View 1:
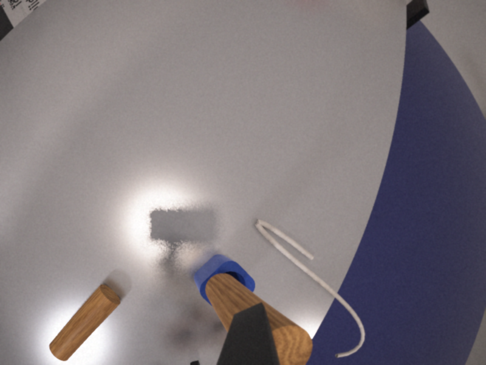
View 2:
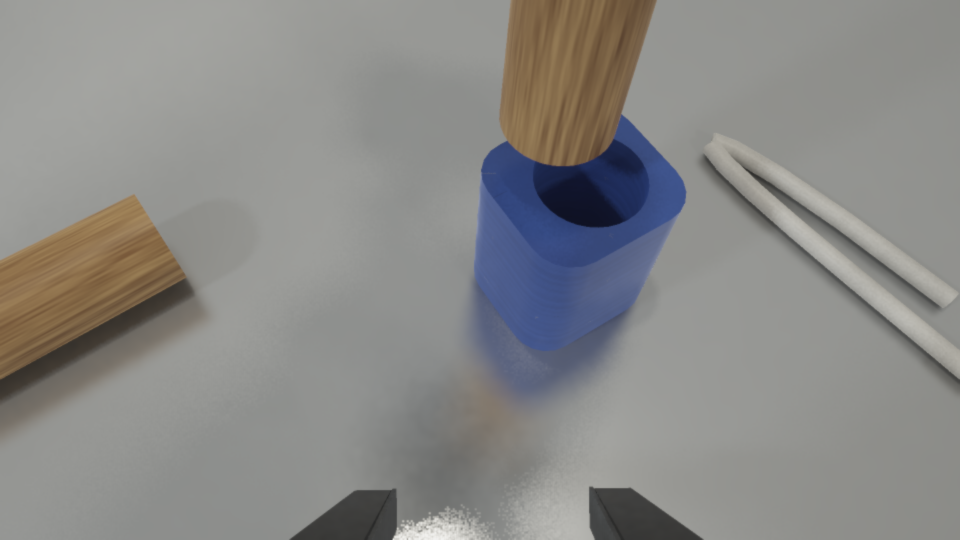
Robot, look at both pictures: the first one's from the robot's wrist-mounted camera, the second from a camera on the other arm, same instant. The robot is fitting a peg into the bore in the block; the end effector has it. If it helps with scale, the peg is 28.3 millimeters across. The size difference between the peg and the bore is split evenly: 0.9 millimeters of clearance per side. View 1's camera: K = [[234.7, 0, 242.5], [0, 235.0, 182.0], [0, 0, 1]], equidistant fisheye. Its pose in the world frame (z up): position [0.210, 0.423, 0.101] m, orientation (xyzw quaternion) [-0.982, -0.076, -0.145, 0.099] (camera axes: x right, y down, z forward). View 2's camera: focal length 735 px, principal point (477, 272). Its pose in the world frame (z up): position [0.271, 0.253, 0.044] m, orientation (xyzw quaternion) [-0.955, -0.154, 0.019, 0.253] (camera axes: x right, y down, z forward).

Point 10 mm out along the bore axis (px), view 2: (598, 153)
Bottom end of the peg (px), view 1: (222, 289)
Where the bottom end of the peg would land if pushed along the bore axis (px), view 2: (549, 161)
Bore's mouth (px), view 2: (591, 178)
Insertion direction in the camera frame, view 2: [-0.04, 0.49, 0.87]
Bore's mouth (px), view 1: (230, 286)
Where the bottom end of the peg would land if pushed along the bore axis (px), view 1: (218, 284)
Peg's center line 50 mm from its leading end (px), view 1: (238, 308)
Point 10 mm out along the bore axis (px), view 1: (233, 289)
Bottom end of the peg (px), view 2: (557, 119)
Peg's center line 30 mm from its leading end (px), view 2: (577, 21)

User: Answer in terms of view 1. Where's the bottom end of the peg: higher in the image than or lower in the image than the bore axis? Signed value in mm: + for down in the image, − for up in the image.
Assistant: -3
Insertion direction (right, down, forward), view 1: [-0.30, 0.17, 0.94]

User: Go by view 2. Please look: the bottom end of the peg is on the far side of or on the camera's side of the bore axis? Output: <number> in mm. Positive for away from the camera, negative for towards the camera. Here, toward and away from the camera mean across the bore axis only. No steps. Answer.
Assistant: 2

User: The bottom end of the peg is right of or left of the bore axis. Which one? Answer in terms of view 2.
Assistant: Left
